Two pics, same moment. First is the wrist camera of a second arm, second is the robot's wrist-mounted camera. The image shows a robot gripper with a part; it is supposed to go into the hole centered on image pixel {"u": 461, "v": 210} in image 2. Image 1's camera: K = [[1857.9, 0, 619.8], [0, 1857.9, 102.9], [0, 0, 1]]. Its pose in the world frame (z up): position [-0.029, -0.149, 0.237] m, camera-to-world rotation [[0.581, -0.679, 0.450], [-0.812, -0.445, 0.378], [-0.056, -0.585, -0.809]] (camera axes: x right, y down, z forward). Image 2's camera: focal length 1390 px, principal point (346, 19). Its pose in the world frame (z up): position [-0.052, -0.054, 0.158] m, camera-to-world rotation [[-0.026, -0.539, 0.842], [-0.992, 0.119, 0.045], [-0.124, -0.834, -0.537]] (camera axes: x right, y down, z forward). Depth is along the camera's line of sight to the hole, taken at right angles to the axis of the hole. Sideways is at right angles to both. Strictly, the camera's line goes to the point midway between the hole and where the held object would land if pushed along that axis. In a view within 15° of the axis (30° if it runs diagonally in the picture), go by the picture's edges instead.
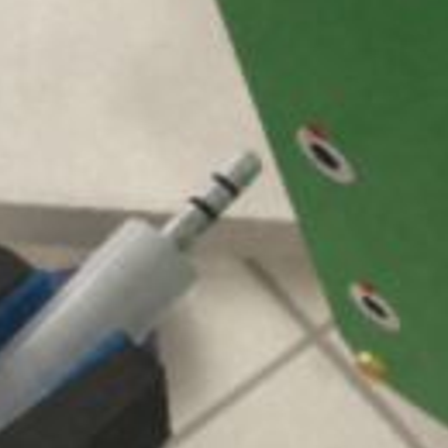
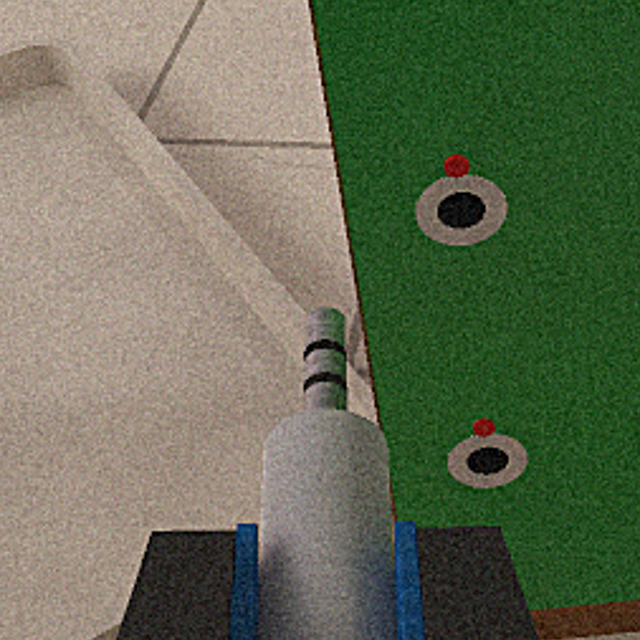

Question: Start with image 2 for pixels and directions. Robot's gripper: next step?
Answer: Shift the part 12.0 mm to the right and 10.6 mm toward the viewer. Then guide it straight in.
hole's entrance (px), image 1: (325, 156)
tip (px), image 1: (253, 156)
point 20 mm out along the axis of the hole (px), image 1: (189, 300)
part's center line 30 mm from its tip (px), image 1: (54, 364)
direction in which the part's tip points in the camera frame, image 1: [0.59, -0.69, 0.43]
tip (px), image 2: (324, 316)
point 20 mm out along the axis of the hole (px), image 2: (488, 399)
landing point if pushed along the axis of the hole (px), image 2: (324, 315)
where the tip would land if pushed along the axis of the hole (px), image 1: (254, 155)
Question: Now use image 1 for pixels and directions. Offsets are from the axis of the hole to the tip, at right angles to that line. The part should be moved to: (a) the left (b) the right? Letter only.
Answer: b
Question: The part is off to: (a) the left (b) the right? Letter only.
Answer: a
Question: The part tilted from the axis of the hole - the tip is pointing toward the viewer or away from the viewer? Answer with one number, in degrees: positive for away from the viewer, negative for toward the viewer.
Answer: -1
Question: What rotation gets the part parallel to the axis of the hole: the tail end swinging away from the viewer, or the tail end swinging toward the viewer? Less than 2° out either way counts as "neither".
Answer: neither
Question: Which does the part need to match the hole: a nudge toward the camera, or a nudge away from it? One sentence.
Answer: It needs a nudge toward the camera.
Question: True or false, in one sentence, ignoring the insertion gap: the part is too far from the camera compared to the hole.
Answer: True, it is too far from the camera.
